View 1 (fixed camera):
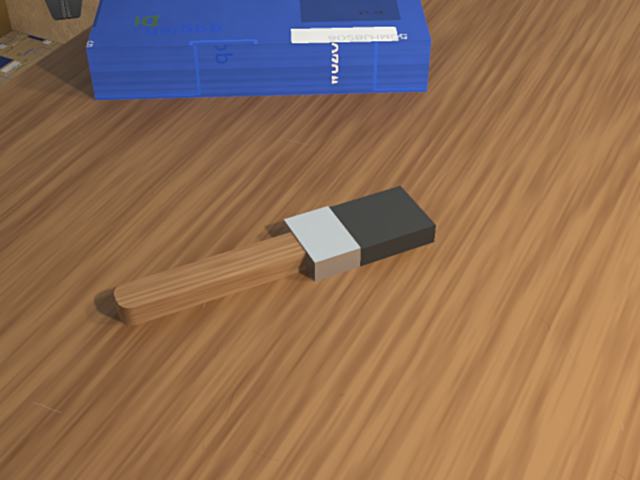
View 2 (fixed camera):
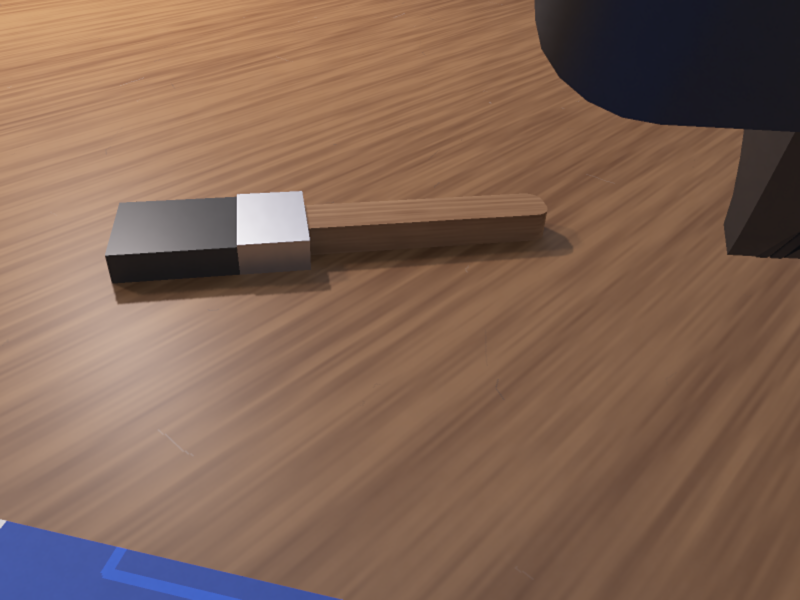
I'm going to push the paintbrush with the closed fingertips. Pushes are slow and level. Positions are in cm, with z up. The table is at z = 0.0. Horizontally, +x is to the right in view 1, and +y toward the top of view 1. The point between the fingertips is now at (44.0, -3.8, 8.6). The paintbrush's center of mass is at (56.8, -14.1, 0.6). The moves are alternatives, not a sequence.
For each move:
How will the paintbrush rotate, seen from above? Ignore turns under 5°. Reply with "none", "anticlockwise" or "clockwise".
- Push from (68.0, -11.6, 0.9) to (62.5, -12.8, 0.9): none
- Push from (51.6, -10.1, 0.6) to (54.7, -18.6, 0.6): anticlockwise
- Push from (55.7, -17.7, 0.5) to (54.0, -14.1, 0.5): clockwise
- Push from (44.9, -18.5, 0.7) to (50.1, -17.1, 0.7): none
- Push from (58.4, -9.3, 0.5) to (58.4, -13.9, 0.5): clockwise
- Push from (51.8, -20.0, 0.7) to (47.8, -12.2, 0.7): clockwise
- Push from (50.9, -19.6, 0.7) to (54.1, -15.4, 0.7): clockwise
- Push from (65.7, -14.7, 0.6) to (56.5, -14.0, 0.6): anticlockwise
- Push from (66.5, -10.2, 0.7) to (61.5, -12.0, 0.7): none
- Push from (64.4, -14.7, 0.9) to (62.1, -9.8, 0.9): anticlockwise
